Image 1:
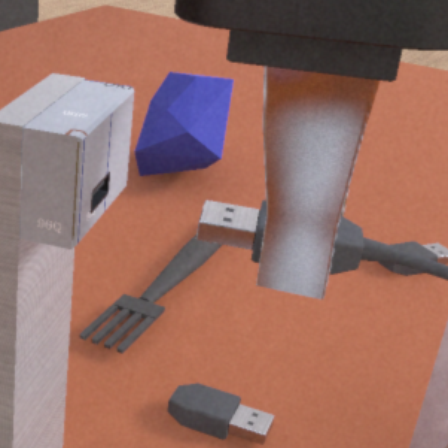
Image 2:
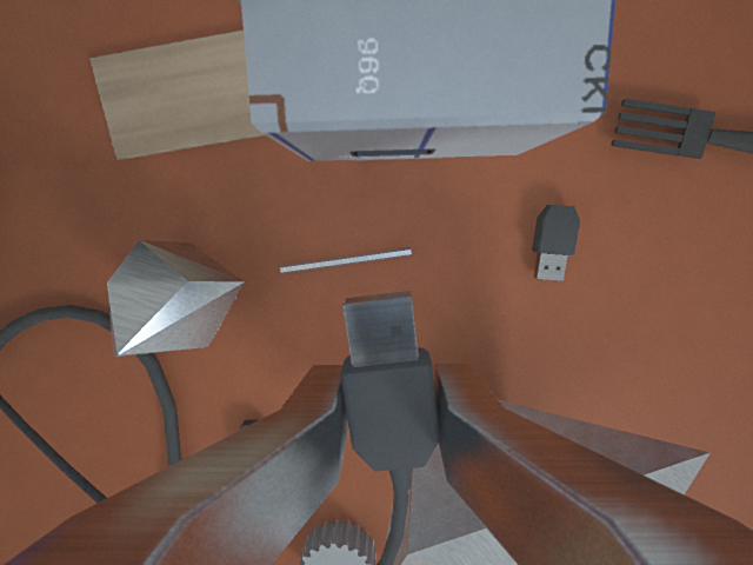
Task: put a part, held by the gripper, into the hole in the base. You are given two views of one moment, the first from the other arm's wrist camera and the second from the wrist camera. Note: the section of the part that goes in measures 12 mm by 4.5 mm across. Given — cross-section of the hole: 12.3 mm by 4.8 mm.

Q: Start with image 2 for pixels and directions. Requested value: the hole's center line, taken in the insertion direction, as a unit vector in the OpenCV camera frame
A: [-0.02, -0.98, -0.19]
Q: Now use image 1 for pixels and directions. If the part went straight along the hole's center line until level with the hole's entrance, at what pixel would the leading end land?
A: (96, 199)
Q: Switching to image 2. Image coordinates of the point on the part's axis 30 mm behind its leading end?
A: (396, 445)
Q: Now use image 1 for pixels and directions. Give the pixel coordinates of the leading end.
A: (200, 219)
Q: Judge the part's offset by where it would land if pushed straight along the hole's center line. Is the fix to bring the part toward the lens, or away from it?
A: Away from the lens, 3 mm.
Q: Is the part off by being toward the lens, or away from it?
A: Toward the lens, 3 mm.
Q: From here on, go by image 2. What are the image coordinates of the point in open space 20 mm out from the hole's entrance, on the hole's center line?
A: (394, 274)
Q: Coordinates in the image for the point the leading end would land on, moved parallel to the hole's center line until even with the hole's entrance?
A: (373, 153)
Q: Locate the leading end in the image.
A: (377, 297)
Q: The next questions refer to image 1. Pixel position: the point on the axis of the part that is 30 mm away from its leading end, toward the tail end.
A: (344, 245)
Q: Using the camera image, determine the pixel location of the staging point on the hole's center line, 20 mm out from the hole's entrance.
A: (185, 208)
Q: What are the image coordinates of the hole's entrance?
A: (100, 192)
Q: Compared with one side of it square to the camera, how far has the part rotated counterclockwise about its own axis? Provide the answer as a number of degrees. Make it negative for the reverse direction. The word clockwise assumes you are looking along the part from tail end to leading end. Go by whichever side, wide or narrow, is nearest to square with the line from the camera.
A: 25
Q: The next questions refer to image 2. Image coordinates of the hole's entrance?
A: (392, 152)
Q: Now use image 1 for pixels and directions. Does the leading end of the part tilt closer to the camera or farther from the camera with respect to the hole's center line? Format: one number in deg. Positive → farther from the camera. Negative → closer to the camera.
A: -6
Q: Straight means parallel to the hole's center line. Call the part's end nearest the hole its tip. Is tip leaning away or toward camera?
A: toward
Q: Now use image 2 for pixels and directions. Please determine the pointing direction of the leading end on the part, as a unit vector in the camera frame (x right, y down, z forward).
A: [-0.13, -0.97, -0.22]
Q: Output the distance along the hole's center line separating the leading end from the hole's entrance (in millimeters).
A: 24 mm
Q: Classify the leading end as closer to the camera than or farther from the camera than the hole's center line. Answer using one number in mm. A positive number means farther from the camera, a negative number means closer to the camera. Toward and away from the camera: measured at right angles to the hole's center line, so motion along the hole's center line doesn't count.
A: 1
